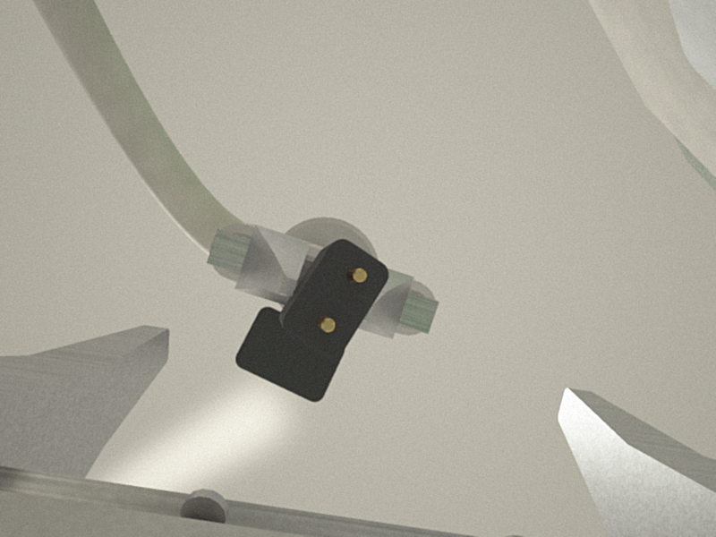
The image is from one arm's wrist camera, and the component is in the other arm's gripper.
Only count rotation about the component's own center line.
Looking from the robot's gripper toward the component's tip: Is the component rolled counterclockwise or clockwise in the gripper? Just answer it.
Counterclockwise

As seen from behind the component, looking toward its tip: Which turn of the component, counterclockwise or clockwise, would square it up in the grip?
Clockwise

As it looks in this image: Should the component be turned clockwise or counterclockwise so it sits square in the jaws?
Counterclockwise
